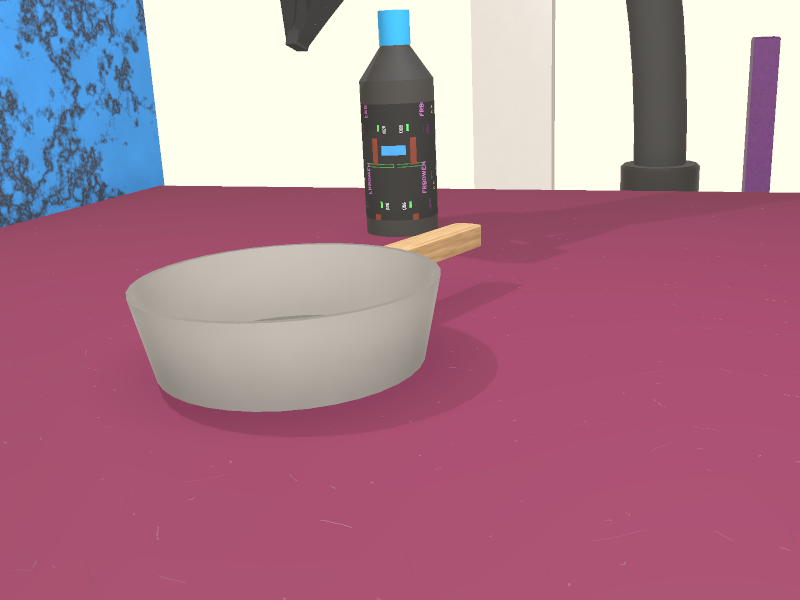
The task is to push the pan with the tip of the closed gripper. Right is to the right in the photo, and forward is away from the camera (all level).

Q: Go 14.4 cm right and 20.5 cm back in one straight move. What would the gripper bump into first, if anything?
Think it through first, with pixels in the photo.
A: Path of the gripper's tip: [296, 47] to [505, 35]
Height above the table: 16.8 cm to 16.8 cm
Nothing is in the way.
Answer: Nothing
